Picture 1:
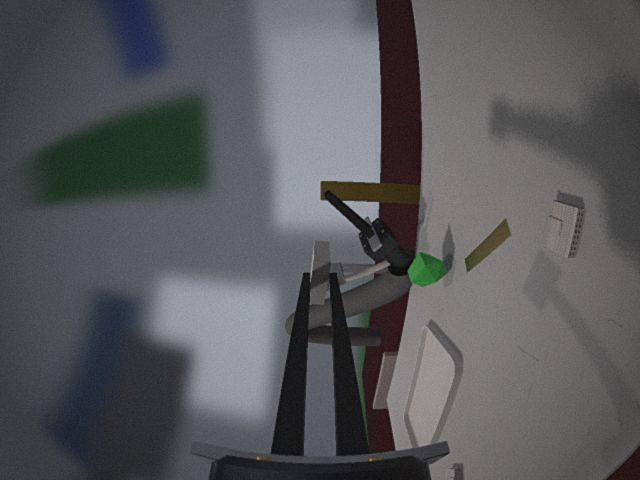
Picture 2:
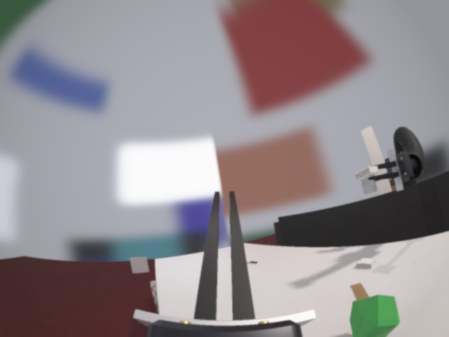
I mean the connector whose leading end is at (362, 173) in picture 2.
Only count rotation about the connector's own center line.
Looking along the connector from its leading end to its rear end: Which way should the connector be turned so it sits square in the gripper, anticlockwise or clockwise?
Clockwise
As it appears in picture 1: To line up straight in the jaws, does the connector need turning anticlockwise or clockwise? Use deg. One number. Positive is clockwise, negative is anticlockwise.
-6
